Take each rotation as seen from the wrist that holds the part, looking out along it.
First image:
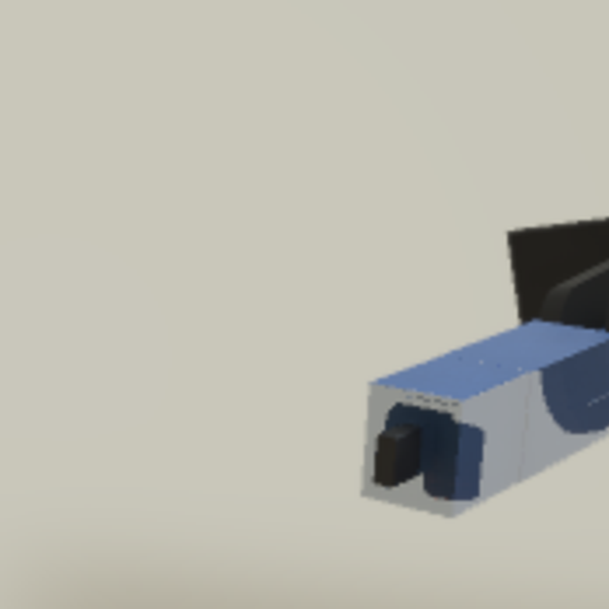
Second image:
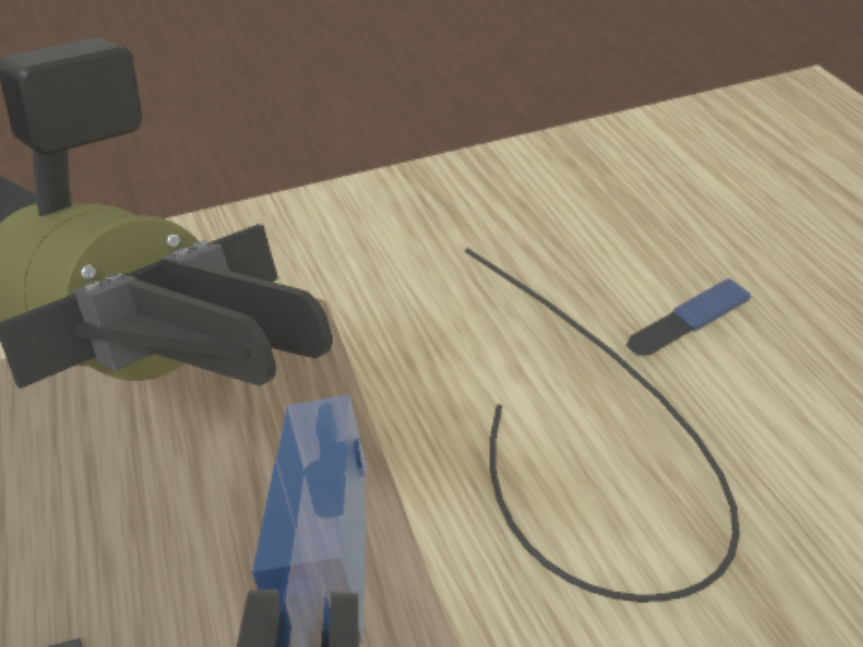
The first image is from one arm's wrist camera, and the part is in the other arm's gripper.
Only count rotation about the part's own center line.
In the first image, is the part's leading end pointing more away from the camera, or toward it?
toward
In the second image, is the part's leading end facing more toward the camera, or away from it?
away
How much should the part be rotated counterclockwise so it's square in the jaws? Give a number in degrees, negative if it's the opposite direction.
-14
